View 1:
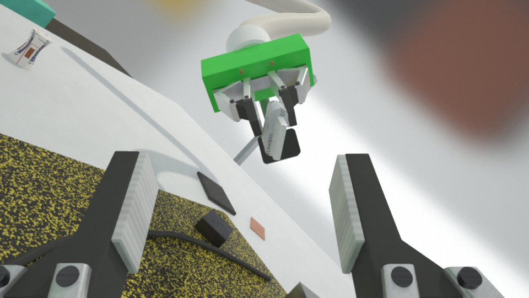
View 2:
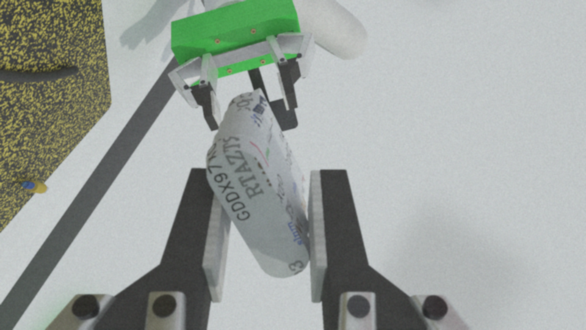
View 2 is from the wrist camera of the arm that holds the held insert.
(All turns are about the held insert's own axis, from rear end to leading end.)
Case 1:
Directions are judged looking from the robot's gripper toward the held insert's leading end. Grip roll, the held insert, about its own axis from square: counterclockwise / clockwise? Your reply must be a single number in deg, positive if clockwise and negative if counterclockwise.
-25

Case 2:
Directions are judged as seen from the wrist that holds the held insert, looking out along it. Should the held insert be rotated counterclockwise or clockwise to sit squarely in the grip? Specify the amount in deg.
25 degrees clockwise

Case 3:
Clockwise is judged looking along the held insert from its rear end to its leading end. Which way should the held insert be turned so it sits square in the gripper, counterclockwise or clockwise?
Clockwise

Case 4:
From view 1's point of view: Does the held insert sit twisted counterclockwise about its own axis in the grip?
No
